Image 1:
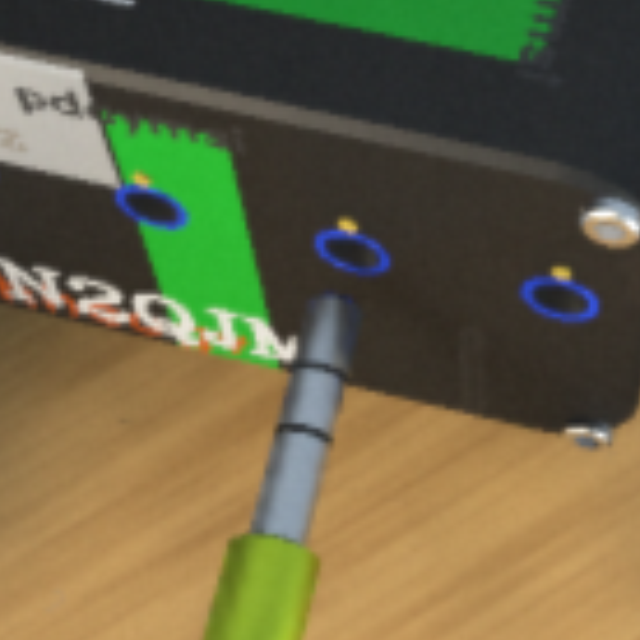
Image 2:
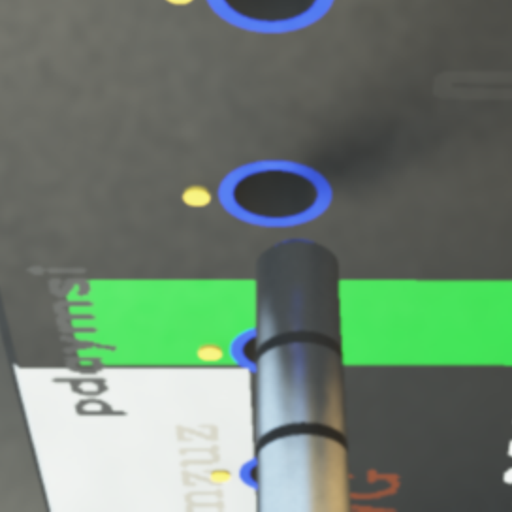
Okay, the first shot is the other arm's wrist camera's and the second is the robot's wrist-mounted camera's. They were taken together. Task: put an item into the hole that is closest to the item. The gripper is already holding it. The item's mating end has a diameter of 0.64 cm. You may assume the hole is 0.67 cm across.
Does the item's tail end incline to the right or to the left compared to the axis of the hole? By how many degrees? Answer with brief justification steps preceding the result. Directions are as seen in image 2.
Tip at (296, 257)
10 mm back along its center line: (299, 368)
If it were straight, that would be at (294, 373)
The difference has a component of 5.0 px to the right
At about 13.82 px/mm, that's 5.0 / 13.82 = 0.4 mm
Its tail end leans asin(0.4 / 10) = 2° that way, so its tip points to the left
Answer: right, 2°
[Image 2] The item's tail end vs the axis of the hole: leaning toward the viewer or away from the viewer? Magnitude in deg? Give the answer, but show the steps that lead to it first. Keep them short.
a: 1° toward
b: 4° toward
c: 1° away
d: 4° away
If it were straight, the item would be seen about 57° from end-on
It's seen about 53° from end-on
Its tail end leans 57 - 53 = 4° toward the viewer, so its tip points away from the viewer
Answer: b
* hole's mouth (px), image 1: (352, 252)
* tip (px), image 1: (337, 302)
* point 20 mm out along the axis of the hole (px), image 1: (297, 405)
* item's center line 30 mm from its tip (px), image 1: (274, 552)
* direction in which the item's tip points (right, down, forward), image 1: [0.19, -0.87, 0.46]
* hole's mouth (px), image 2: (275, 193)
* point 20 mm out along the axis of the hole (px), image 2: (269, 426)
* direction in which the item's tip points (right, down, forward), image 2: [-0.05, -0.70, 0.72]
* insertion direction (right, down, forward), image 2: [-0.01, -0.75, 0.66]
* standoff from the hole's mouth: 5.8 mm
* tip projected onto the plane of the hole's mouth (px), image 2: (297, 194)
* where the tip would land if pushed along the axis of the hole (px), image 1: (352, 259)
